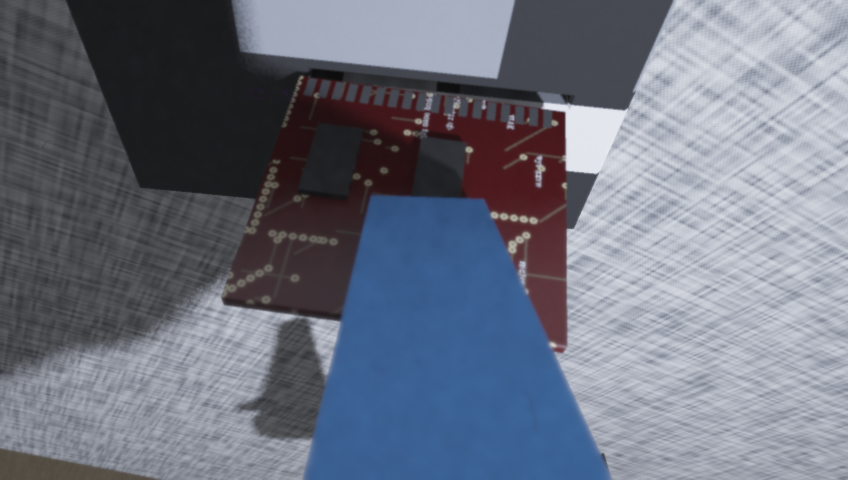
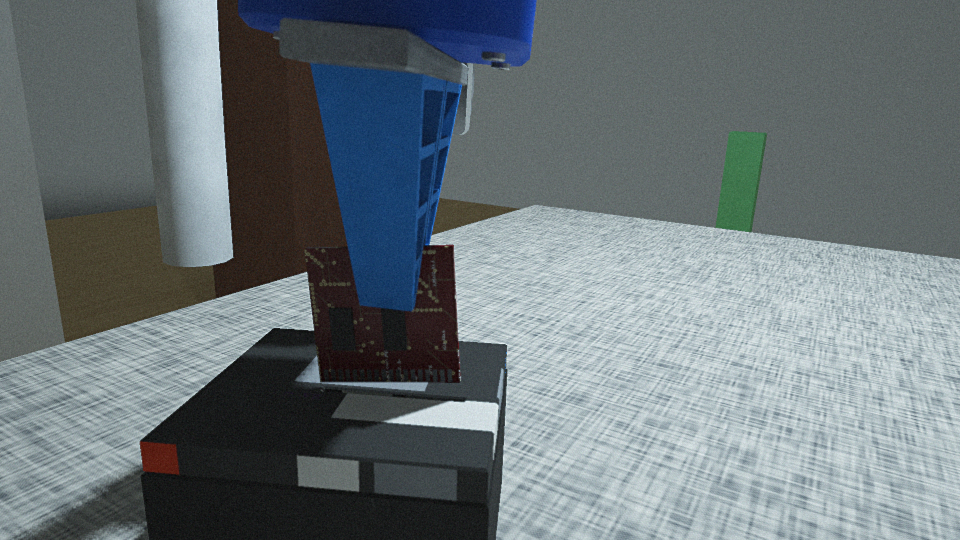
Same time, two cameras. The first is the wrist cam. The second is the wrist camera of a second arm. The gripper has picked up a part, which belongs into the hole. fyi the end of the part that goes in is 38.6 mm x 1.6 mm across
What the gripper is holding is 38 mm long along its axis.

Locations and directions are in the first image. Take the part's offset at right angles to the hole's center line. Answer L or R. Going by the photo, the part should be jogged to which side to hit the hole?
R
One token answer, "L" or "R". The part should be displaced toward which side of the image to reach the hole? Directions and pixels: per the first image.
R
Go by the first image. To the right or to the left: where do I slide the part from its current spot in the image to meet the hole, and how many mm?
To the right, 1.1 mm
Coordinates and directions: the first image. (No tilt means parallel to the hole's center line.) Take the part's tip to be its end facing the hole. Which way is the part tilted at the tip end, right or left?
Right
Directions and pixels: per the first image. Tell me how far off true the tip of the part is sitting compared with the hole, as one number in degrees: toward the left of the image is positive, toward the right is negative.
-4°
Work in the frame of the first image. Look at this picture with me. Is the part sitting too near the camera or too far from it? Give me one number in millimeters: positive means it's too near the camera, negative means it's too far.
+1.2 mm
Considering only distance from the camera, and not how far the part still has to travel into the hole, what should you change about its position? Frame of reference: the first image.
Move it farther from the camera
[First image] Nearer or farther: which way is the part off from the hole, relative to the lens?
Nearer
